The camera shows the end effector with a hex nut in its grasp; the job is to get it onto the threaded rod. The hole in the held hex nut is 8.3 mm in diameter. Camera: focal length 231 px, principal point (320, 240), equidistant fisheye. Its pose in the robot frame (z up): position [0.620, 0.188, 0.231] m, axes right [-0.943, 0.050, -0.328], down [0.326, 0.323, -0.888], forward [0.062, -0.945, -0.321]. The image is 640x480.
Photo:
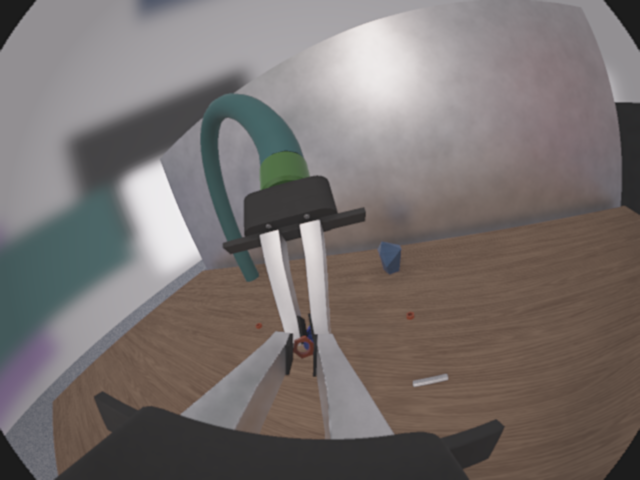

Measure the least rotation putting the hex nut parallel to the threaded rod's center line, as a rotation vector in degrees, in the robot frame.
[-6, 6, -14]
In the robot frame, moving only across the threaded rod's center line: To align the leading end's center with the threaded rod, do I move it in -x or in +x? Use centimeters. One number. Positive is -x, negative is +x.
0.21
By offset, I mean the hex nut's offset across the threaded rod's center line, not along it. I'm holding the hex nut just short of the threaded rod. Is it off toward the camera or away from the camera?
It's off toward the camera.
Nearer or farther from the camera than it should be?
nearer
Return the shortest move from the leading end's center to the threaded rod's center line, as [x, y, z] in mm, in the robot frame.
[-2.1, 1.4, -3.2]
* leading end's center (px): (302, 346)
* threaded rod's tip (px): (309, 345)
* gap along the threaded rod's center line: 0.90 cm
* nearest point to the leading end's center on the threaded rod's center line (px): (307, 350)
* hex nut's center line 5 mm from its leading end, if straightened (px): (301, 348)
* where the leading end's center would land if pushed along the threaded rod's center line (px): (304, 342)
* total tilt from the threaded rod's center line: 16°
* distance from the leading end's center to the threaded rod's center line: 0.41 cm
